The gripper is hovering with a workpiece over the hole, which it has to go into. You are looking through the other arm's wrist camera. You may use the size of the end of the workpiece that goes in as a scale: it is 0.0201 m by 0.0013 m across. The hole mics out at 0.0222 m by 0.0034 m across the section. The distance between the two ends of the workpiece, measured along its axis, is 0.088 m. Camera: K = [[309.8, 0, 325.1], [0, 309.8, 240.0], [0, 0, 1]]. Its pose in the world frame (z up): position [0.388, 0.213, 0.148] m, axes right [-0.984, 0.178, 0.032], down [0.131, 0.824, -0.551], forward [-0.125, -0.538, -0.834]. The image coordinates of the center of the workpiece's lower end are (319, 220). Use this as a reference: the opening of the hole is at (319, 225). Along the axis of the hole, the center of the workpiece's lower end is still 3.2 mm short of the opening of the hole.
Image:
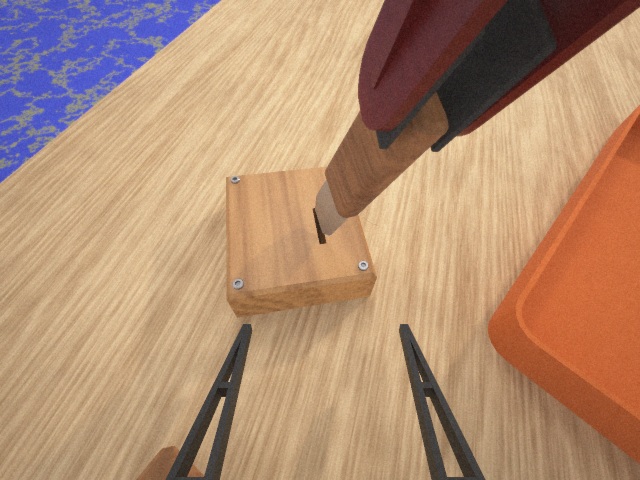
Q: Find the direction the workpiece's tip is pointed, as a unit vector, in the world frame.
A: [0.20, -0.31, -0.93]

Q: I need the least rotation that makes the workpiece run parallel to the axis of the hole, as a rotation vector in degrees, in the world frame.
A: [18, 12, 0]

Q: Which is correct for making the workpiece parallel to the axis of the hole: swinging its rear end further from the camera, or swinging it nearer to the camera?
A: Further

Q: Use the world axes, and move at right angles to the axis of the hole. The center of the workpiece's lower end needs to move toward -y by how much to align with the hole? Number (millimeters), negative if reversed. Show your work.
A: Move to the right ≈ 0.1 mm, along [-0.98, 0.19, 0.00]
Move further from the camera ≈ -0.3 mm, along [-0.19, -0.98, 0.00]
y: 0.1 × 0.19 + -0.3 × -0.98 = 0.3 mm
So: -0.3

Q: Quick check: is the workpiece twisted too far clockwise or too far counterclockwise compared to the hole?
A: counterclockwise

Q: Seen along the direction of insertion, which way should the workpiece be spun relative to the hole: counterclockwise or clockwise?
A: It should be spun clockwise.

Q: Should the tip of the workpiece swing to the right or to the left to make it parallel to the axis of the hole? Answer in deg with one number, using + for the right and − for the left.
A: 15

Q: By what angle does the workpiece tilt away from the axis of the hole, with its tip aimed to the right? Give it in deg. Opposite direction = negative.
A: -15

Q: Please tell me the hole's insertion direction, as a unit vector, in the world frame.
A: [0.00, 0.00, -1.00]

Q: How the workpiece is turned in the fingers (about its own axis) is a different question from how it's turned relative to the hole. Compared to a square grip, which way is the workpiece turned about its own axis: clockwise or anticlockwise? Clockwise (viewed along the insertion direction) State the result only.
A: Anticlockwise
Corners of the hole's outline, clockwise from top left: (312, 208), (318, 207), (326, 243), (319, 244)
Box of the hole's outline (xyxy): [312, 207, 326, 244]
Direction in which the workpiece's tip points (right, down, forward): [-0.29, 0.28, 0.92]
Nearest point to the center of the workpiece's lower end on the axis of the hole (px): (319, 221)
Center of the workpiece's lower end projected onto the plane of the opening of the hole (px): (319, 224)
